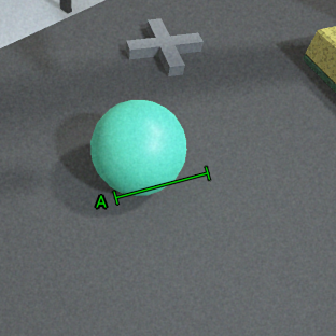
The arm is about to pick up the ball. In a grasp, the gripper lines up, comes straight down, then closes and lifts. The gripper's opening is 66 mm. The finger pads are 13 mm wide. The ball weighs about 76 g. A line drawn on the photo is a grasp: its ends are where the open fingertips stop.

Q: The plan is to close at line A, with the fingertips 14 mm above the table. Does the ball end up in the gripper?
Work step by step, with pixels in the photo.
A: Open fingertips: [115, 197] and [207, 173]
Way in: a finger hits the ball at [114, 161].
Answer: No.
